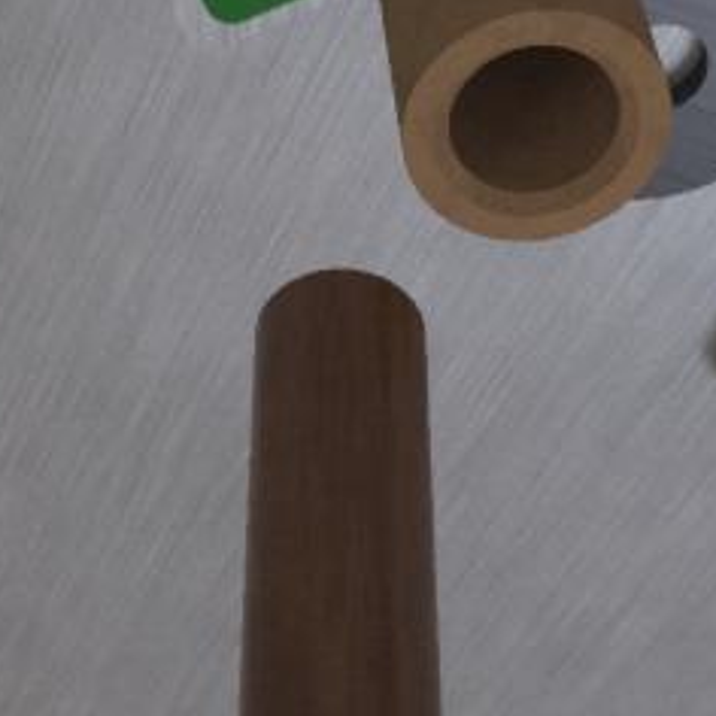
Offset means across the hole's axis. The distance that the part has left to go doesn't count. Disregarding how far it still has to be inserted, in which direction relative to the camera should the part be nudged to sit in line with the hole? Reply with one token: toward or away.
toward

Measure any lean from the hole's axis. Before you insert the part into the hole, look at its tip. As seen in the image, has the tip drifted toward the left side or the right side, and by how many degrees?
The right side, 4 degrees

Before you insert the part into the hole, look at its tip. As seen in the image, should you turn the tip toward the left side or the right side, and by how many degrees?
The left side, 4 degrees

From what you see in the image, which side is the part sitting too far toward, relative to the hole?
The left

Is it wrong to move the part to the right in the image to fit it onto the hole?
No
